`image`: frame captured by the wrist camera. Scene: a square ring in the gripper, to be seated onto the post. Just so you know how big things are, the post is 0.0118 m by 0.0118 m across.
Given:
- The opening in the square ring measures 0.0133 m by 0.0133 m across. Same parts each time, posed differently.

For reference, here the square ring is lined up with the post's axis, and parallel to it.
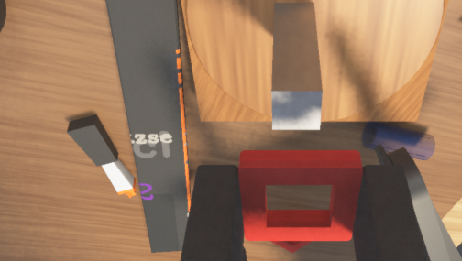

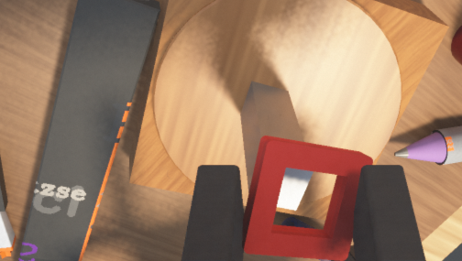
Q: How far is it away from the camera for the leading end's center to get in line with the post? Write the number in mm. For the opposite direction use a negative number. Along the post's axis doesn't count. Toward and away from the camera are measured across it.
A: 6
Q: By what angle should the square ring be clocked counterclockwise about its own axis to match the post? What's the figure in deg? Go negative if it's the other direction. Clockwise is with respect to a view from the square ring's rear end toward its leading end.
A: -2
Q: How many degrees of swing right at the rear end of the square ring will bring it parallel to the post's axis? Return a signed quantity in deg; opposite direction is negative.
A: -14
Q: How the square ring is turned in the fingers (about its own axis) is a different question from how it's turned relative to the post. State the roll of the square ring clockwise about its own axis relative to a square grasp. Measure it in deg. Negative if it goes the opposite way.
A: 13
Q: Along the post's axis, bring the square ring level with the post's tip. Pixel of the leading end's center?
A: [292, 161]

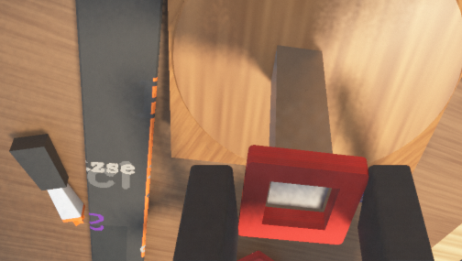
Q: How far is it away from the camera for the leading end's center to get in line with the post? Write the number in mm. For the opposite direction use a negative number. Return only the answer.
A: 0
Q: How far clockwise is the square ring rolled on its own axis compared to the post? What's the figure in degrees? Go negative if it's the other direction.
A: 0
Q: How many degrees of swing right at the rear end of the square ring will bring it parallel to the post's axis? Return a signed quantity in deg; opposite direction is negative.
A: 0
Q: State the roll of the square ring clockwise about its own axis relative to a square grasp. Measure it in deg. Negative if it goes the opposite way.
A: 9
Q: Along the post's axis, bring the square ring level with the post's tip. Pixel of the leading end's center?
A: [298, 188]

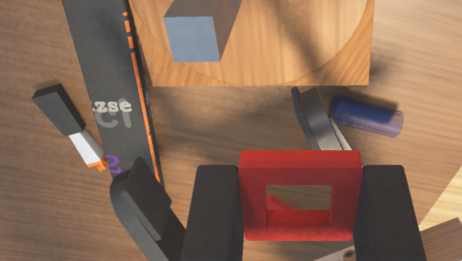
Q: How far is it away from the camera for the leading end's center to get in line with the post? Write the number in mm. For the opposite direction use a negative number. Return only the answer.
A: -6
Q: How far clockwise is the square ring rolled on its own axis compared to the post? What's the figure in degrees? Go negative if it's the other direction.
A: 4
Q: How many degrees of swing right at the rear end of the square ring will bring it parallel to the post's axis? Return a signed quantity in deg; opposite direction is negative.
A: -5
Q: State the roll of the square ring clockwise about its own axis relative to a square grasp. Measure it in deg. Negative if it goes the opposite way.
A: 0
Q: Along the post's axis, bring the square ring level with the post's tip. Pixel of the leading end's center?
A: [306, 94]
